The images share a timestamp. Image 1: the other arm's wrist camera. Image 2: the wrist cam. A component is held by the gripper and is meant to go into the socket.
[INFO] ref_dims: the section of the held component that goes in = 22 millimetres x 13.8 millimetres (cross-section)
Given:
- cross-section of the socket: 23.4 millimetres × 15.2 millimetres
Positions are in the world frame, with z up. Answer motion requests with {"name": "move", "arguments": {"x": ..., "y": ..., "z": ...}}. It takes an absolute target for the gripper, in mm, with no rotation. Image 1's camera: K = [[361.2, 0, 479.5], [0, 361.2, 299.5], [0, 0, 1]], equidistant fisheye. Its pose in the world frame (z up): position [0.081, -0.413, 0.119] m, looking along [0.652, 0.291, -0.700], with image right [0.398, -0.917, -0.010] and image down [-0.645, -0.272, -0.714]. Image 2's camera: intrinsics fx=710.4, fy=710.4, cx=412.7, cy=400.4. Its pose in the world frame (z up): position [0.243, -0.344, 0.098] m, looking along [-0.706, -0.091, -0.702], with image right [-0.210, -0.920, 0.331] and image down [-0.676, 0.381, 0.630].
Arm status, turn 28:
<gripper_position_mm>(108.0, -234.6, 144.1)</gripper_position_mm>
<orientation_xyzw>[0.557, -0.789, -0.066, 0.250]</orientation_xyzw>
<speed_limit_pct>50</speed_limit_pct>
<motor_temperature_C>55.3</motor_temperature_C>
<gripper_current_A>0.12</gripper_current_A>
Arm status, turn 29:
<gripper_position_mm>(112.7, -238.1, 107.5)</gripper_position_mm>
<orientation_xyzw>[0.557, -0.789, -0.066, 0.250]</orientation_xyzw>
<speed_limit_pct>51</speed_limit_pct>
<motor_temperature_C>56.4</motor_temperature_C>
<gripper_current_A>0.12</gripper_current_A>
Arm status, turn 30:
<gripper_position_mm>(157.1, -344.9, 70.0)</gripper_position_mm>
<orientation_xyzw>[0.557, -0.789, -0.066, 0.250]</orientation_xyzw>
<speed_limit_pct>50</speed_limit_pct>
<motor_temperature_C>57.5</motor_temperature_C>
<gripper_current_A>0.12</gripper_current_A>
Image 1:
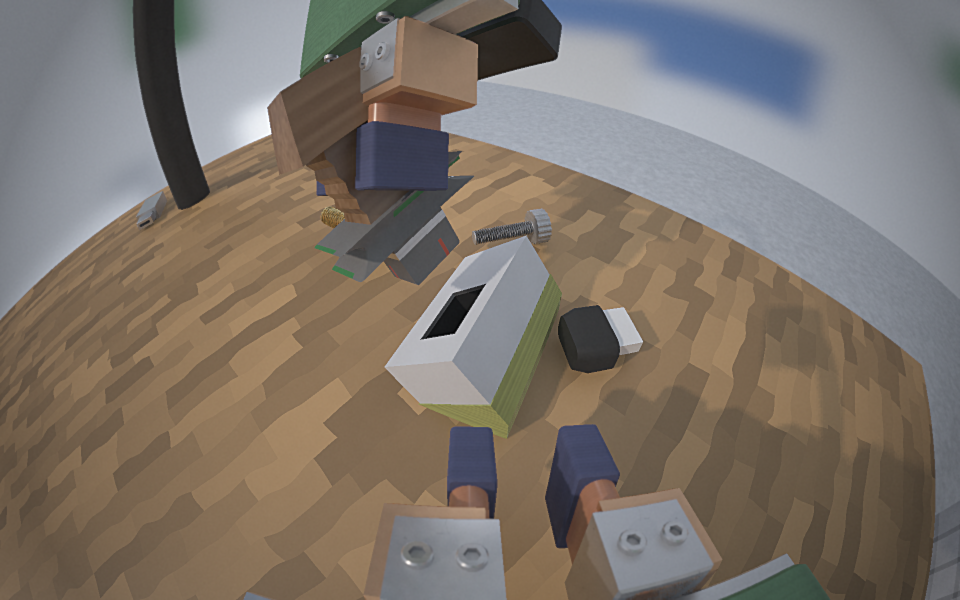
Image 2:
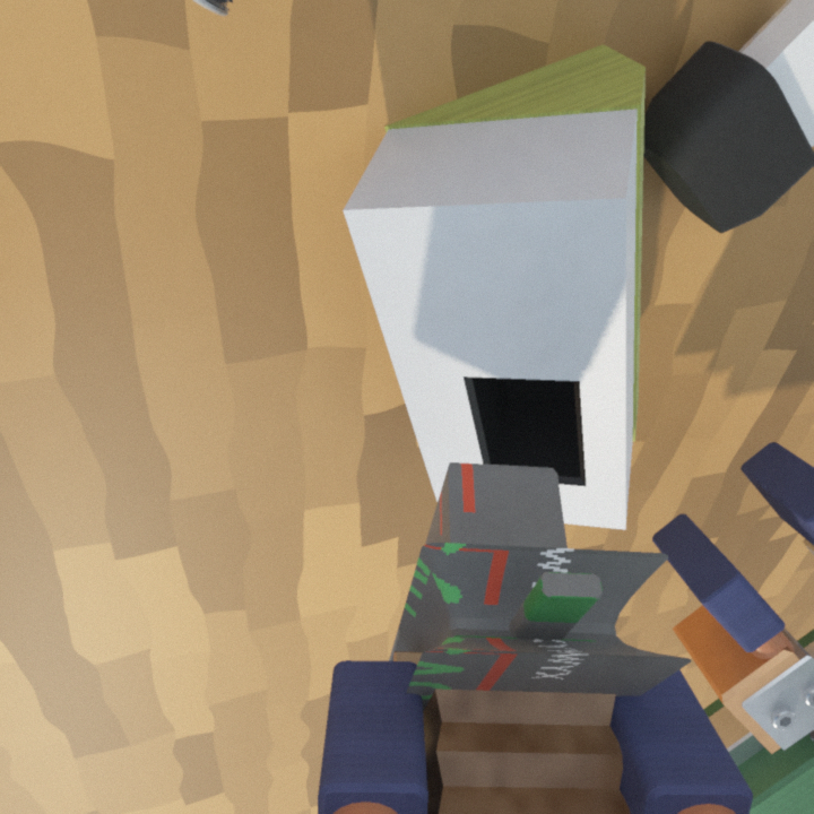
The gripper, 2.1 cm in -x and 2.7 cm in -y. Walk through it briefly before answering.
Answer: Now at (157.1, -344.9, 70.0)
Move by (-21.0, -27.0, 0.0)
x: 157.1 - 21.0 = 136.1
y: -344.9 - 27.0 = -371.9
z: 70.0 + 0.0 = 70.0
Final answer: {"name": "move", "arguments": {"x": 136.1, "y": -371.9, "z": 70.0}}

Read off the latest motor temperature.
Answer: 57.5 C

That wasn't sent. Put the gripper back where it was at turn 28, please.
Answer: {"name": "move", "arguments": {"x": 108.0, "y": -234.6, "z": 144.1}}
